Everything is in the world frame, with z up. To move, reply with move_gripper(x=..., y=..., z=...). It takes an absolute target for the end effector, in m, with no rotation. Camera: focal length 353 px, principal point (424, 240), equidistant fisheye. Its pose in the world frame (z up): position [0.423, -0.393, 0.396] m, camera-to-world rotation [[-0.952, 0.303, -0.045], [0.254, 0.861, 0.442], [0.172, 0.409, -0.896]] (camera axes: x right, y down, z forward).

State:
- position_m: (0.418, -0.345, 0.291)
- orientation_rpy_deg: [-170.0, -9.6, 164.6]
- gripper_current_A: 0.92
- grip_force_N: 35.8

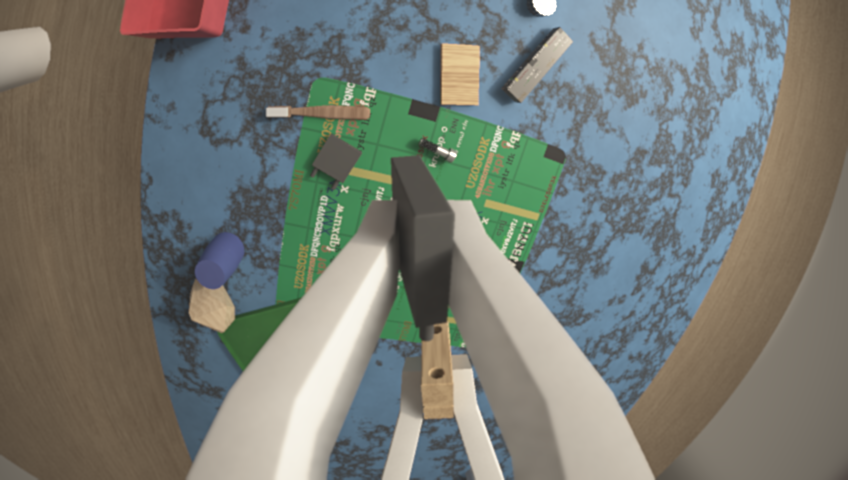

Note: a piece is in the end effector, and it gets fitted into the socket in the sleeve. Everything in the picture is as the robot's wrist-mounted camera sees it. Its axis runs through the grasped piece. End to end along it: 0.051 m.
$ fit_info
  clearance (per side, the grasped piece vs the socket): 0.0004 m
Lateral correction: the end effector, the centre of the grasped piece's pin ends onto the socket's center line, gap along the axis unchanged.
move_gripper(x=0.411, y=-0.344, z=0.286)
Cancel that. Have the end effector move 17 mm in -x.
move_gripper(x=0.401, y=-0.345, z=0.291)
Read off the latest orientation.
[-170.0, -9.6, 164.6]
